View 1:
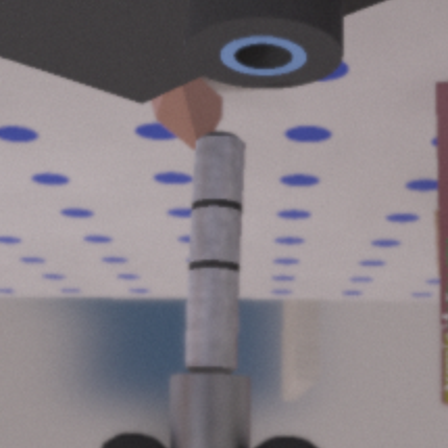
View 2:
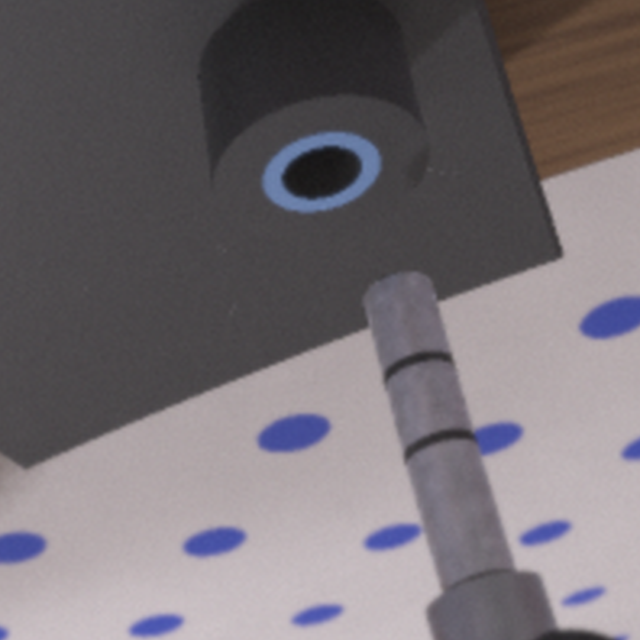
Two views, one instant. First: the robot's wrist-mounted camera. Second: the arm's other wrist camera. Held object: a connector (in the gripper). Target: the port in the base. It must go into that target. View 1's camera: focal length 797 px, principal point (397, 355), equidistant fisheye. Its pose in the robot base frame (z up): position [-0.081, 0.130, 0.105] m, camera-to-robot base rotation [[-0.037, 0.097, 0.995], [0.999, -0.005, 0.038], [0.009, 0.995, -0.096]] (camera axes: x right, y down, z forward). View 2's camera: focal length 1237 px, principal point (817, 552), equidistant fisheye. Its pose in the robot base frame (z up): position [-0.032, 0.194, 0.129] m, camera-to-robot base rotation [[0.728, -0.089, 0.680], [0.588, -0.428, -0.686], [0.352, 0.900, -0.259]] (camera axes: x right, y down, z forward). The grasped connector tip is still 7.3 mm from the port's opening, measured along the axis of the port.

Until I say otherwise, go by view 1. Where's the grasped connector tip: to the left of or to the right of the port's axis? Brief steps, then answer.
Tip at (221, 137), port at (263, 56)
Gap along the axis ≈ 7.3 mm
Pushed straight in, it lands at (224, 85)
Its miss has a component of 37.3 px to the left
Scale that way ≈ 8.0 px/mm
Offset = 37.3 / 8.0 = 4.7 mm
So: Left

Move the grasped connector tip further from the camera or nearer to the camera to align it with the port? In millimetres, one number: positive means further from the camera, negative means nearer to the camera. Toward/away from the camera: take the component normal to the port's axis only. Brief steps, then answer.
View 1: tip at (221, 137), port at (263, 56)
View 2: tip at (395, 284), port at (322, 172)
Let g be the gap along the axis, d the offset away from view 1's camera, and s the offset to the right in view 1
s ≈ -4.7 mm
In view 1 it looks 10.4 mm out along the axis: 0.89 g + 0.45 d + 0.01 s = 10.4
In view 2 it looks 4.4 mm across the axis (right is positive): 0.81 d + 0.58 s = 4.4
Solving: g = 7.3 mm, d = 8.8 mm
So: -8.8

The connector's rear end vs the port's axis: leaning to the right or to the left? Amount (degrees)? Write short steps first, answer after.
Tip at (221, 137)
30 mm back along its center line: (211, 376)
If it were straight, that would be at (213, 375)
The difference has a component of 2.5 px to the left
At about 8.26 px/mm, that's 2.5 / 8.26 = 0.3 mm
Its rear end leans asin(0.3 / 30) = 1° that way, so its tip points to the right
So: 1 deg left
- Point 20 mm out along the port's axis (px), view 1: (256, 216)
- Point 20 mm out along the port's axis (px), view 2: (365, 369)
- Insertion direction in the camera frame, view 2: [-0.35, -0.90, 0.26]
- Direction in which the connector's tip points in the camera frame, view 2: [-0.36, -0.90, 0.24]
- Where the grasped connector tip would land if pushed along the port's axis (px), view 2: (380, 220)

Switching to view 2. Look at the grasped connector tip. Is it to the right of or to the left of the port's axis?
Right

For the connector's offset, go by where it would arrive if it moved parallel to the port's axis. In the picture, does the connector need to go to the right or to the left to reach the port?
It needs to go to the left.
